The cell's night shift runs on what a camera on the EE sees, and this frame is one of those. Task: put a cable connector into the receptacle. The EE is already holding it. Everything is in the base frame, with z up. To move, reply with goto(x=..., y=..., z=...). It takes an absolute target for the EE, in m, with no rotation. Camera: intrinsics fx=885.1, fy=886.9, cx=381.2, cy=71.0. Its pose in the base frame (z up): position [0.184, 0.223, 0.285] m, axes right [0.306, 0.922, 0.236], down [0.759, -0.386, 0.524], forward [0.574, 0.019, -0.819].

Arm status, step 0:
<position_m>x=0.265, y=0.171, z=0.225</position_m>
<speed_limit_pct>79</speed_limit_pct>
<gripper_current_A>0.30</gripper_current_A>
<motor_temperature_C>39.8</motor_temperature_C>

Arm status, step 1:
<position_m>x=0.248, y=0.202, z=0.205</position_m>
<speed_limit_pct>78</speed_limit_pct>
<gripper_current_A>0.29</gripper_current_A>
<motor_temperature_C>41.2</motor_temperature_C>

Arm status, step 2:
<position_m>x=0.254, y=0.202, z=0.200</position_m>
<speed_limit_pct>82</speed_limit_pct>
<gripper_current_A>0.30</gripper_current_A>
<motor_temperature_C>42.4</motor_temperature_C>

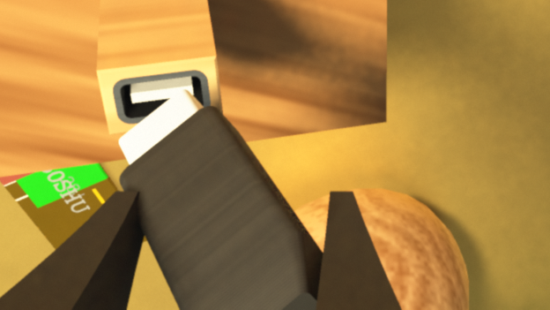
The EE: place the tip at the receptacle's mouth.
goto(x=0.259, y=0.200, z=0.185)
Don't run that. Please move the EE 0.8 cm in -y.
goto(x=0.254, y=0.194, z=0.200)
